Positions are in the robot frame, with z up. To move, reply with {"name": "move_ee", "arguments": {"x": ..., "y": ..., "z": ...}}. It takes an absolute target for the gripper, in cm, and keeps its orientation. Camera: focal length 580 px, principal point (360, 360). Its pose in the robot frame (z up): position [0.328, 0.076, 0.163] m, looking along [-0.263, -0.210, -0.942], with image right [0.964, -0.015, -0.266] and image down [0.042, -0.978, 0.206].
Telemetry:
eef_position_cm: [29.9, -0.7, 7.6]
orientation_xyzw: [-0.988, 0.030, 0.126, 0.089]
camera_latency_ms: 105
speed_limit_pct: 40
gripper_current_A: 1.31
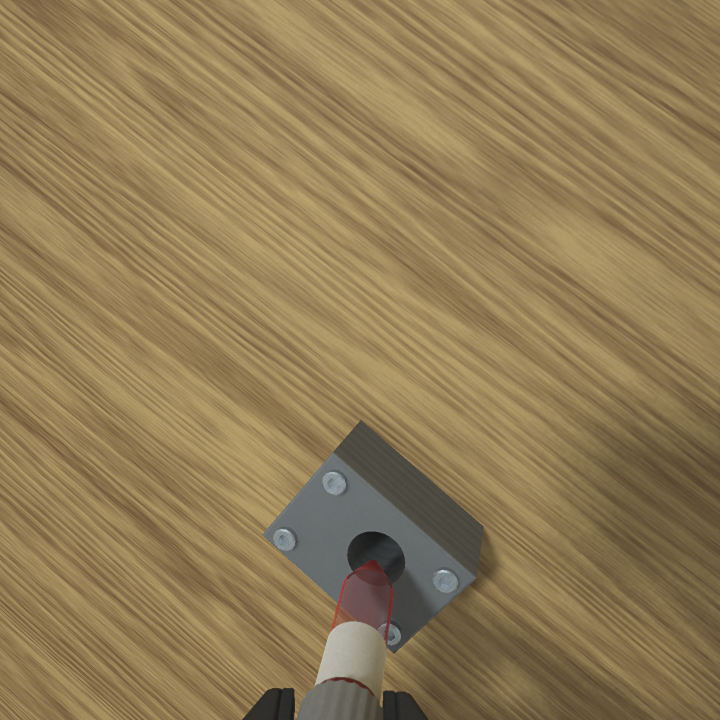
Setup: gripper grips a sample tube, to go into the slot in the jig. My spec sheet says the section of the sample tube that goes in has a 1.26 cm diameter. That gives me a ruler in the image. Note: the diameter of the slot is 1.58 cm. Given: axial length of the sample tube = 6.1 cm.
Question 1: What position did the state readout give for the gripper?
[29.9, -0.7, 7.6]
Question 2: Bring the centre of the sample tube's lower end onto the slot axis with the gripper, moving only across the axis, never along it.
{"name": "move_ee", "arguments": {"x": 29.9, "y": -0.7, "z": 7.6}}
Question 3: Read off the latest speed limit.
40%
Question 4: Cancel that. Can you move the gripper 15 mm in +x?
{"name": "move_ee", "arguments": {"x": 31.4, "y": -0.7, "z": 7.6}}
